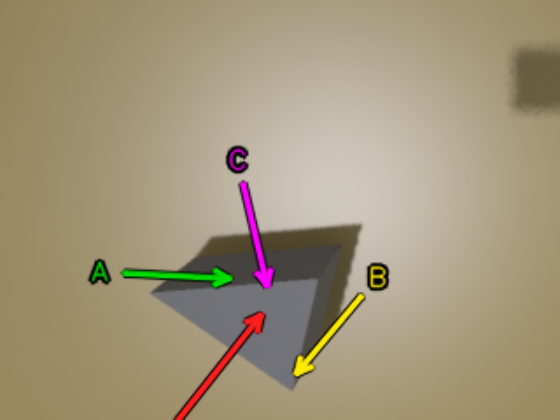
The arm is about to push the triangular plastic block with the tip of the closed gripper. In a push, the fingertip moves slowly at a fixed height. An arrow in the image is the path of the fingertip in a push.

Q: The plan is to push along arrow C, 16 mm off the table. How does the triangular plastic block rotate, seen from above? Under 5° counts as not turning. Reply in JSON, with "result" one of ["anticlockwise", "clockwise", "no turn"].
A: {"result": "no turn"}
